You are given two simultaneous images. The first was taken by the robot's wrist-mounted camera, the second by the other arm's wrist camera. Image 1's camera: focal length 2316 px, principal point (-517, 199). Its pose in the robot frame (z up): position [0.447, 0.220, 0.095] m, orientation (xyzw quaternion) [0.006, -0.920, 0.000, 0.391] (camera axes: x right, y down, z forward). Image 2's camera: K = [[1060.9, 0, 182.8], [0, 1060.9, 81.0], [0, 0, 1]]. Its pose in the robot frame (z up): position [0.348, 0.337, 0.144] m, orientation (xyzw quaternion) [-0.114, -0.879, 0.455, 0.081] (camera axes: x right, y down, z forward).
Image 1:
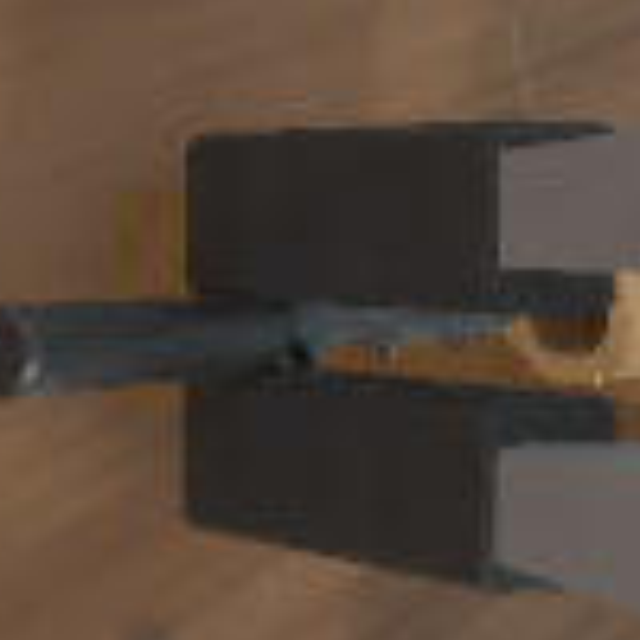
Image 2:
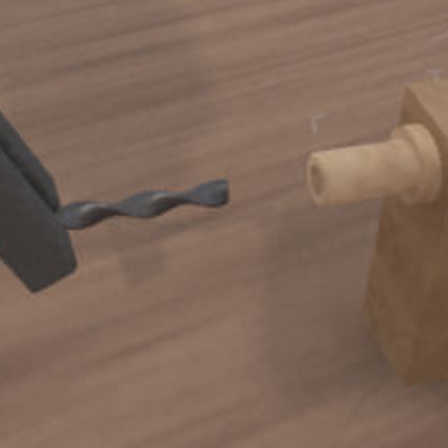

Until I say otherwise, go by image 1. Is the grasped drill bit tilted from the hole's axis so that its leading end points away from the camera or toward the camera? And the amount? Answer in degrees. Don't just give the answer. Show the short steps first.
Leading end at (485, 318)
50 mm back along its center line: (53, 348)
If it were straight, that would be at (53, 348)
The difference has a component of 0.0 px toward the camera
At about 20.15 px/mm, that's 0.0 / 20.15 = 0.0 mm
Its tail end leans asin(0.0 / 50) = 0° that way
Final answer: 0 degrees
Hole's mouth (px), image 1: (568, 321)
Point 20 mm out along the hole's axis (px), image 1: (445, 331)
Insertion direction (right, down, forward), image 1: [0.69, 0.01, 0.72]
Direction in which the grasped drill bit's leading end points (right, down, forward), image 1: [0.69, 0.01, 0.72]
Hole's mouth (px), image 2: (316, 180)
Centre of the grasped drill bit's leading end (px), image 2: (227, 191)
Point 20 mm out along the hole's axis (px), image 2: (187, 200)
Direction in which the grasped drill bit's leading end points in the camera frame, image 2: [0.96, -0.13, 0.25]
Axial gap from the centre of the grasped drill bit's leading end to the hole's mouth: 13.8 mm
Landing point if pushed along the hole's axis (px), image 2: (314, 177)
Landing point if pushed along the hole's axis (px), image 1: (568, 312)
